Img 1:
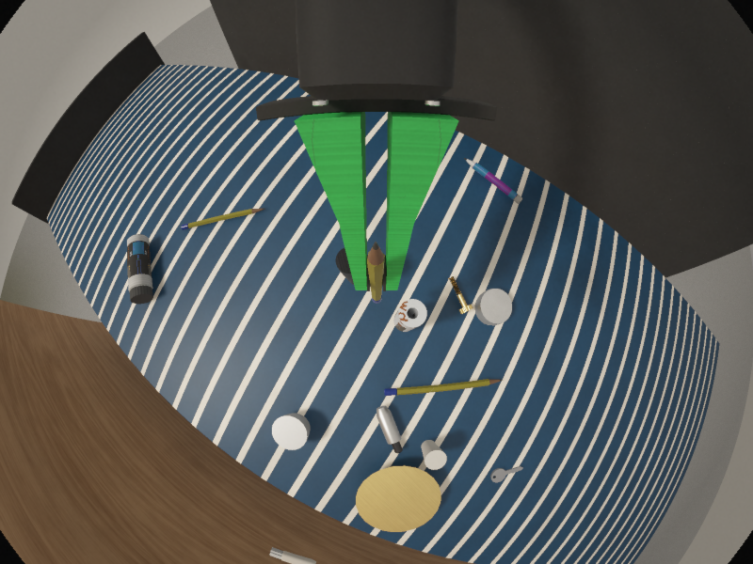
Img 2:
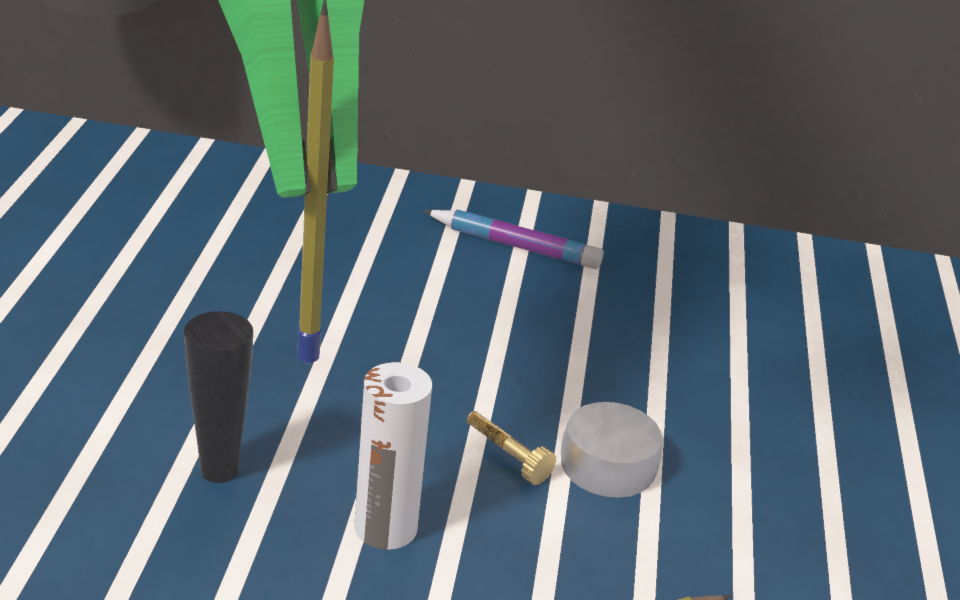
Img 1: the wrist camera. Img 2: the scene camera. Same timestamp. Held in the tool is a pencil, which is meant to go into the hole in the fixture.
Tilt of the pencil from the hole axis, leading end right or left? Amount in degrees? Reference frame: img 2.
0 degrees
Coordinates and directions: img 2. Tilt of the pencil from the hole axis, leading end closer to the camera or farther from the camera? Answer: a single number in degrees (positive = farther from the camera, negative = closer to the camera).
1
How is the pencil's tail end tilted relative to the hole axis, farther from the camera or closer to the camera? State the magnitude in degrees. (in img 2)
1 degree closer
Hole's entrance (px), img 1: (412, 313)
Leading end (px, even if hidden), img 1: (376, 298)
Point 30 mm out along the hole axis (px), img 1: (418, 308)
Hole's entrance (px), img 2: (398, 382)
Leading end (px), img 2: (308, 358)
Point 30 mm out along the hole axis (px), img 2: (404, 309)
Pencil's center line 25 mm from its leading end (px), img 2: (311, 297)
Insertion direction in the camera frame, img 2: [-0.10, 0.83, 0.55]
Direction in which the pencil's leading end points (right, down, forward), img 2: [-0.10, 0.81, 0.57]
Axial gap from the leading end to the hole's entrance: 7.5 mm
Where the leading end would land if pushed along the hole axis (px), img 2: (307, 376)
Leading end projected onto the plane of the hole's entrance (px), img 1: (376, 300)
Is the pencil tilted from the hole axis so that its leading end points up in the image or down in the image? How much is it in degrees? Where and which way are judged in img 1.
1 degree up
